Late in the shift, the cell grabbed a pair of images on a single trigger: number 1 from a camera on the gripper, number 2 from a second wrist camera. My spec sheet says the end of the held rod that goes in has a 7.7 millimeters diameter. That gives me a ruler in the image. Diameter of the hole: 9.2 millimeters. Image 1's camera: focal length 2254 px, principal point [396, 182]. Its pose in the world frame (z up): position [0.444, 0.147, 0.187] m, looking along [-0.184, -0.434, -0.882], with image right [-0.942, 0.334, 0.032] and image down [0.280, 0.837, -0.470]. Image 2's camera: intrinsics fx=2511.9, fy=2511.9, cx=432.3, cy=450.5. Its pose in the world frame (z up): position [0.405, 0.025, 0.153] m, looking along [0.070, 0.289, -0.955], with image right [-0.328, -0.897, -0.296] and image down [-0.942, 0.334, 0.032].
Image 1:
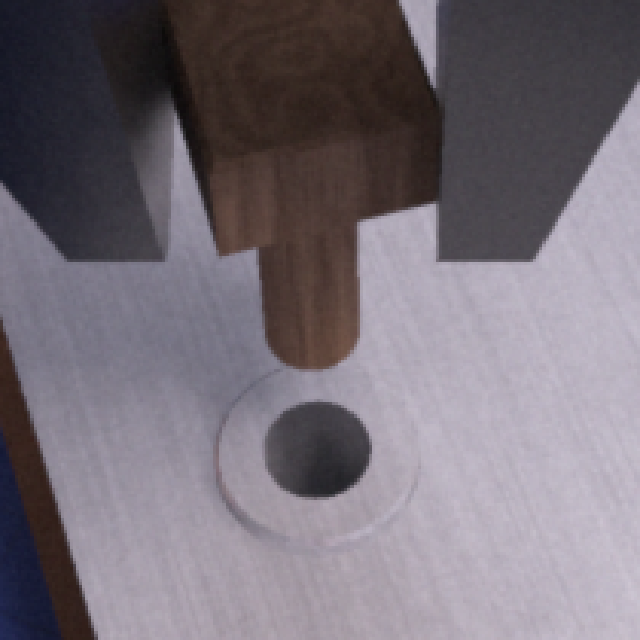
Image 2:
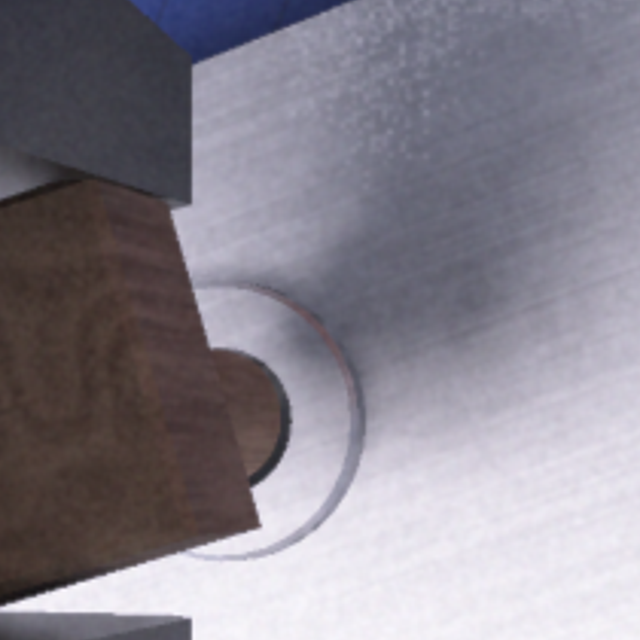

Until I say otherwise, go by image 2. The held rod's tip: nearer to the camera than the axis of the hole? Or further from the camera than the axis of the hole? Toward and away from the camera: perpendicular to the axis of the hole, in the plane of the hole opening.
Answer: nearer
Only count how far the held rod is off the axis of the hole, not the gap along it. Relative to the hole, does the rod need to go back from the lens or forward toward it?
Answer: Back from the lens, 3.8 mm.
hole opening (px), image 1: [317, 449]
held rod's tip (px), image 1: [312, 329]
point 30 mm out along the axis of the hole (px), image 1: [304, 265]
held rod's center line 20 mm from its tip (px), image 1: [304, 190]
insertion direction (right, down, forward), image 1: [0.00, 0.55, 0.83]
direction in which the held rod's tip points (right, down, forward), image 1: [0.00, 0.56, 0.83]
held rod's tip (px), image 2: [214, 417]
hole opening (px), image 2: [220, 421]
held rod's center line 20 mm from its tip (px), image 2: [99, 412]
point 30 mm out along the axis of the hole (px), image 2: [48, 414]
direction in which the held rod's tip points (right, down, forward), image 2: [0.19, 0.00, 0.98]
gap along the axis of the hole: 13.8 mm
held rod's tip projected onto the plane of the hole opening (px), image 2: [280, 420]
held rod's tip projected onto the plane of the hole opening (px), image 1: [317, 409]
